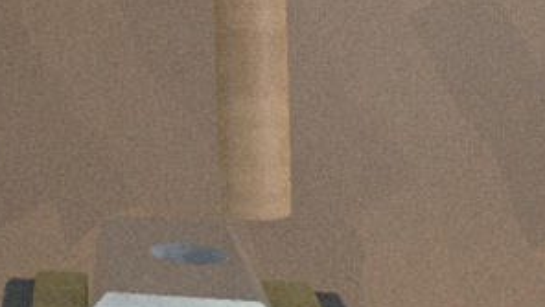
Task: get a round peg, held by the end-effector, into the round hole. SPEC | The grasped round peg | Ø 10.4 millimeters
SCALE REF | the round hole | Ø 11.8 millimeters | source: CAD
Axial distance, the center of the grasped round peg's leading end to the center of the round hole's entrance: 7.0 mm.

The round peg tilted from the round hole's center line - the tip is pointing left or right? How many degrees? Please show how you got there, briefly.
Tip at (255, 212)
30 mm back along its center line: (249, 11)
If it were straight, that would be at (263, 11)
The difference has a component of 14.4 px left
At about 7.01 px/mm, that's 14.4 / 7.01 = 2.1 mm
Its tail end leans asin(2.1 / 30) = 4° that way, so its tip points right
Answer: Right, 4°
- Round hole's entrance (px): (188, 253)
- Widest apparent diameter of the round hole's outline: 79 px
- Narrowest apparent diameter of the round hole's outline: 20 px
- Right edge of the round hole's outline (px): (228, 257)
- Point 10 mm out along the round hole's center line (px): (191, 188)
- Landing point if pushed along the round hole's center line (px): (252, 258)
